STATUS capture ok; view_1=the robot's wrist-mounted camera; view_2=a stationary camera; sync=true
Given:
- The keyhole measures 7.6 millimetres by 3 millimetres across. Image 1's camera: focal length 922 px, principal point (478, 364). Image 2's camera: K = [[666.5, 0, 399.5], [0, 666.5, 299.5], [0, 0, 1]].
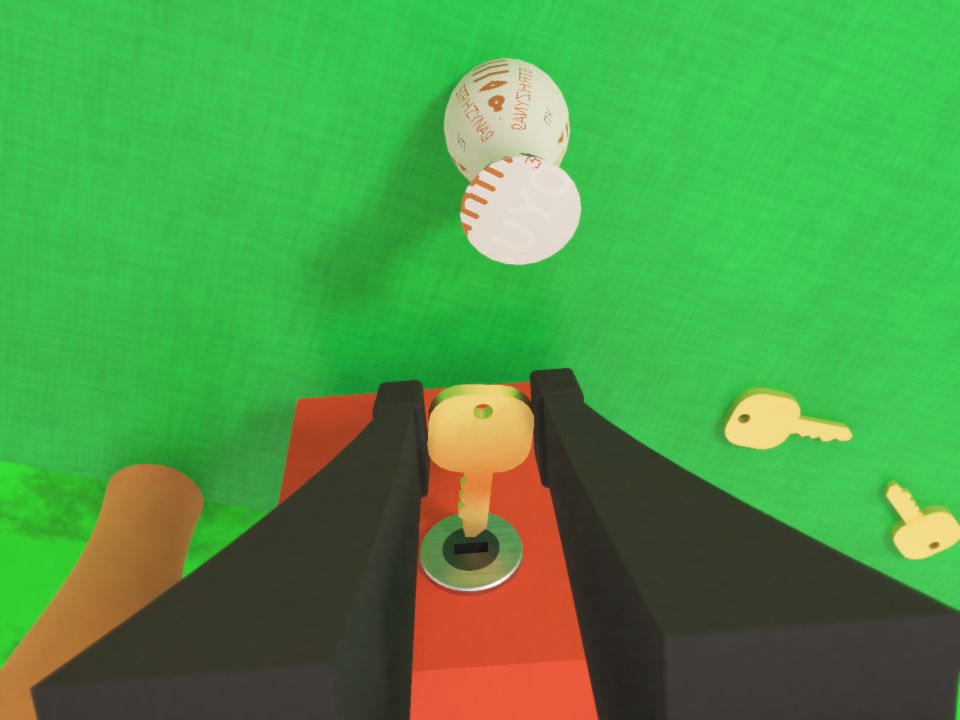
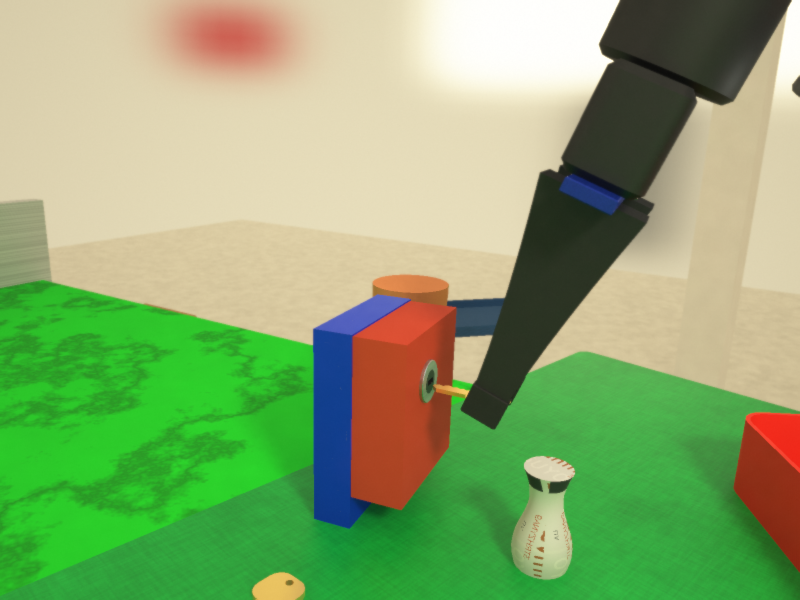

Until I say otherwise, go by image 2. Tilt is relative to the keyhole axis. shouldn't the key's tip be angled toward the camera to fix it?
yes

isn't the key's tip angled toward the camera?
no

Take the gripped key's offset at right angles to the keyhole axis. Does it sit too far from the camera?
Yes.

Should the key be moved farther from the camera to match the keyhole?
No

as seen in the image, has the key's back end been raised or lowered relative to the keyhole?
it's been lowered.

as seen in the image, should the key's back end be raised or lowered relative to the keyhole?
it should be raised.

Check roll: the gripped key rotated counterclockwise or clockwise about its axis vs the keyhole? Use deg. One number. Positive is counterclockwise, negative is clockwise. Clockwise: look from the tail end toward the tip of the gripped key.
1
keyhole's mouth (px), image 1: (470, 548)
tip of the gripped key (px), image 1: (470, 533)
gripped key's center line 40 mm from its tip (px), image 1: (483, 396)
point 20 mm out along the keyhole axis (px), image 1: (464, 483)
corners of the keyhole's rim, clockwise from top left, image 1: (453, 544), (487, 541), (488, 552), (454, 554)
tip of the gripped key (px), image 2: (433, 386)
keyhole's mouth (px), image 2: (430, 381)
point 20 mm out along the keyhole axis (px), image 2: (466, 388)
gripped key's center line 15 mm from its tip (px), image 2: (459, 392)
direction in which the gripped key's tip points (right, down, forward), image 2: [-0.86, -0.13, 0.49]
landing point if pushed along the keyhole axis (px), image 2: (430, 386)
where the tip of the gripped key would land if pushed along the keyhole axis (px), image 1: (470, 539)

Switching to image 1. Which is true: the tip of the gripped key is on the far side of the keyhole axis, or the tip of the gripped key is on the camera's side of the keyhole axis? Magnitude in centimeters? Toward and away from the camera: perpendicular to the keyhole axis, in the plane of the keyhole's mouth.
far side, 0.3 cm

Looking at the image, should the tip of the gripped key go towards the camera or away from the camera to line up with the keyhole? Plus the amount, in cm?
towards, 0.3 cm

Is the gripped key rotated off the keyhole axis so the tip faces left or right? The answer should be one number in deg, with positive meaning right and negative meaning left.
-7
